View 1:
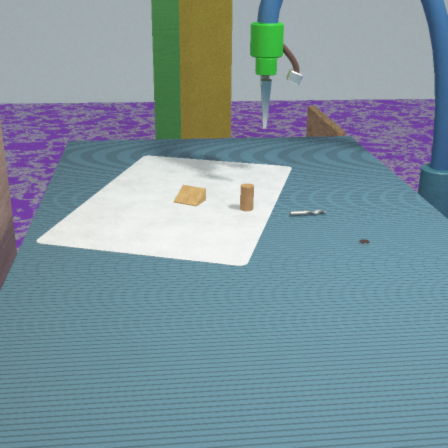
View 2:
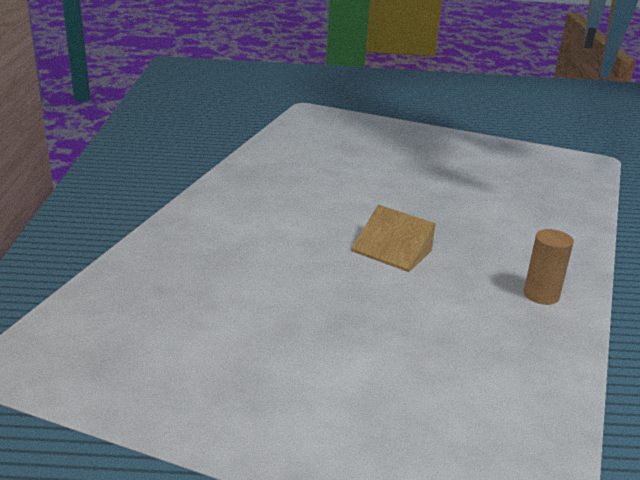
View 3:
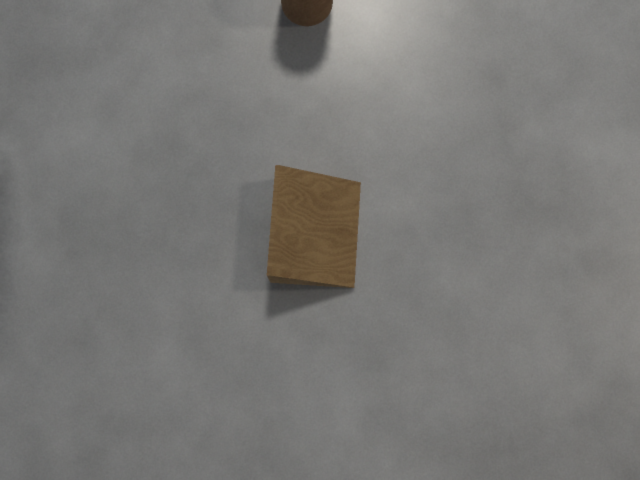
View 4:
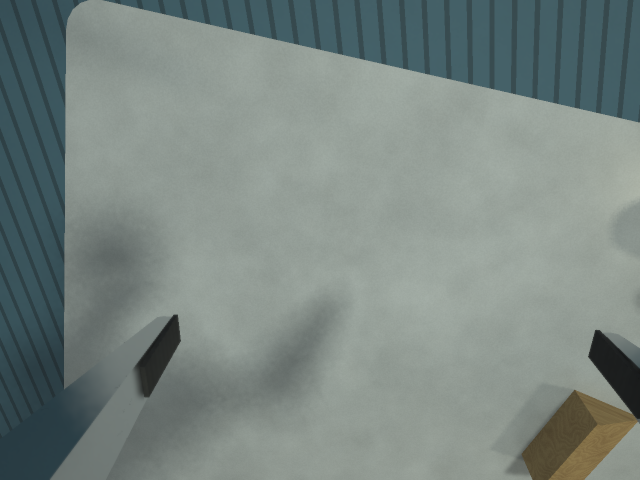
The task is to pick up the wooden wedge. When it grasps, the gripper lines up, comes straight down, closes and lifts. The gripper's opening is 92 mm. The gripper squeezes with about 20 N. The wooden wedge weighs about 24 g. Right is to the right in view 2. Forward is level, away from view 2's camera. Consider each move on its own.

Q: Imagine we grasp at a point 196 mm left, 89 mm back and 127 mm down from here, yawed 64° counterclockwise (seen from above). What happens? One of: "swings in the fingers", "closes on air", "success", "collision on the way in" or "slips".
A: collision on the way in

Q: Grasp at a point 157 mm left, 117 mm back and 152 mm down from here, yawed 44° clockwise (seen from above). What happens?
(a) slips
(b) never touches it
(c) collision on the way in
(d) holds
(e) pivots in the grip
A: c

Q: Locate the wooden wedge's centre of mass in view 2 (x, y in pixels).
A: (395, 238)

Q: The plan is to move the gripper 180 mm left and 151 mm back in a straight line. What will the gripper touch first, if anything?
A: Nothing
